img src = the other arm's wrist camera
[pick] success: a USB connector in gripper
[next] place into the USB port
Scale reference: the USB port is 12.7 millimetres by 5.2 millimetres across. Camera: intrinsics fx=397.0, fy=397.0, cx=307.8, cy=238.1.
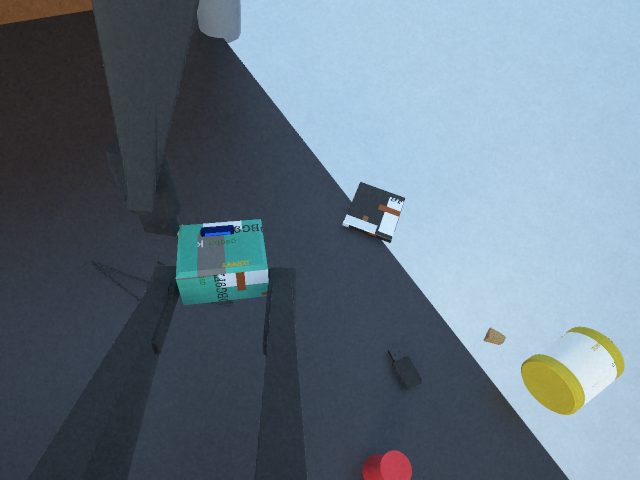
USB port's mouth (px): (217, 230)
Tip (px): (162, 230)
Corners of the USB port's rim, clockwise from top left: (200, 227), (233, 224), (234, 234), (200, 236)
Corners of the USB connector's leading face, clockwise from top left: (149, 223), (180, 228), (176, 237), (144, 232)
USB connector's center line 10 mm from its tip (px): (156, 212)
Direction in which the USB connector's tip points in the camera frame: [-0.06, 0.63, 0.77]
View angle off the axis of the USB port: 45°
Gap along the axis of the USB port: 4 mm
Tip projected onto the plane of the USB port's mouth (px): (164, 237)
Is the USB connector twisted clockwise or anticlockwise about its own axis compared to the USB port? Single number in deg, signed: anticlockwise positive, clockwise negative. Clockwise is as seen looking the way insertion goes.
-19
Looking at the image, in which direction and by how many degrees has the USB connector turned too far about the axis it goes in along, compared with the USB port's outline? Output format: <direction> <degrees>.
clockwise 19
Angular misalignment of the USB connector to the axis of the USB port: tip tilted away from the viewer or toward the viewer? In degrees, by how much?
Away, 4°
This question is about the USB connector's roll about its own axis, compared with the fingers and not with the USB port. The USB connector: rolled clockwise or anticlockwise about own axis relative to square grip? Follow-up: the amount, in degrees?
Clockwise, 26°
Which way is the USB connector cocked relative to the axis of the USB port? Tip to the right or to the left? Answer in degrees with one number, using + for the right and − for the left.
1
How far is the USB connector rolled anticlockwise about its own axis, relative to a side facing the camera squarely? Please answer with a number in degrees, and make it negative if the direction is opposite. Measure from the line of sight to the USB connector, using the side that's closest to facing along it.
-35
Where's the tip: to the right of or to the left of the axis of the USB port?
Left
